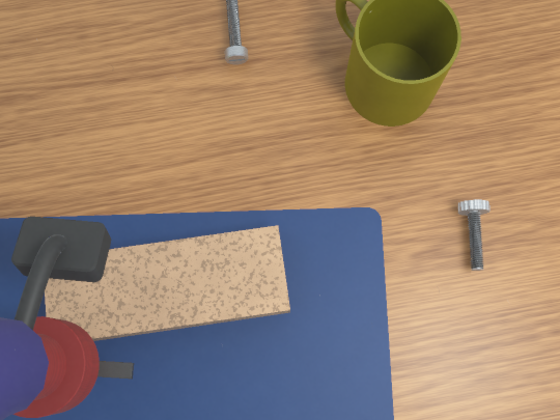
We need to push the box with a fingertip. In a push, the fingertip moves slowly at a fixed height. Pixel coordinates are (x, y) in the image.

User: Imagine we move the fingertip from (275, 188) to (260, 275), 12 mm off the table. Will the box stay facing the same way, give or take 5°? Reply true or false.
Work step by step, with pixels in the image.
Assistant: In the image, it goes mostly down.
The center of mass is at (168, 286).
The push's line passes right of the center of mass.
Pushing down, right of the center of mass, turns it clockwise.
Answer: false
